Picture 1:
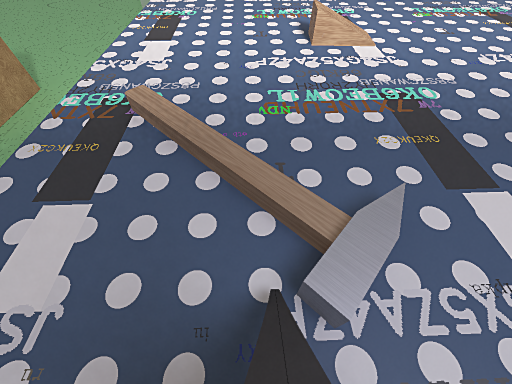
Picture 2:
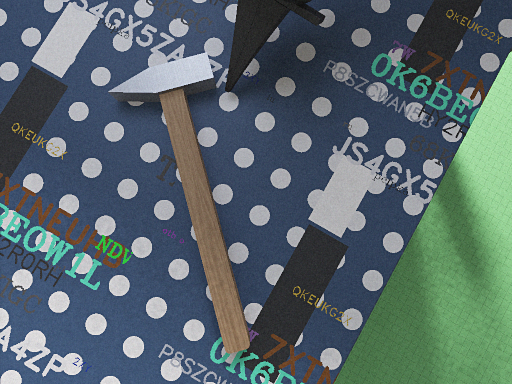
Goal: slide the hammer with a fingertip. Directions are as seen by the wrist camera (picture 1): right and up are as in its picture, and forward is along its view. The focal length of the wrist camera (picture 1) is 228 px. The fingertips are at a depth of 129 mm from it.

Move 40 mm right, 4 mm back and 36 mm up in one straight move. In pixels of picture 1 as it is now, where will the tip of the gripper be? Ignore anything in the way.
(347, 229)

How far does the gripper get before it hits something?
About 13 mm
